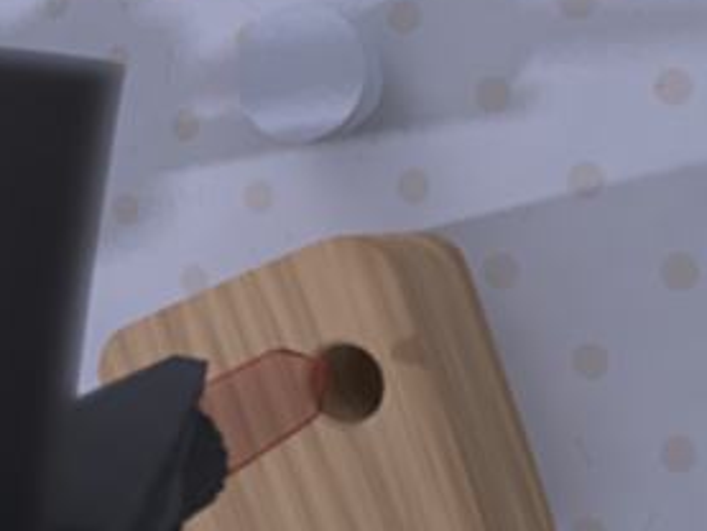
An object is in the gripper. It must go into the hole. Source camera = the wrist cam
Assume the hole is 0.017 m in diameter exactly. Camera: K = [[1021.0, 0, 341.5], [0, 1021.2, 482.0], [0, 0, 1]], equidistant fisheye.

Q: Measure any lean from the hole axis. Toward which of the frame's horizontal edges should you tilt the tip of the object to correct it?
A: Toward the bottom edge
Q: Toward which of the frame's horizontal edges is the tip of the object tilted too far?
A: Toward the top edge
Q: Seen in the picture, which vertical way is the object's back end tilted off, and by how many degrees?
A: Down, 5°
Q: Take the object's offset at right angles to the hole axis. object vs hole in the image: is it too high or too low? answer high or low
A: high
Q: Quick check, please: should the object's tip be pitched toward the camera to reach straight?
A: No
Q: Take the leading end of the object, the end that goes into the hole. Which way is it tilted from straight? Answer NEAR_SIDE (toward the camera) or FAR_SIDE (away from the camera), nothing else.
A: NEAR_SIDE
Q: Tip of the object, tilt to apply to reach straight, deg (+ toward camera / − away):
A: -4°
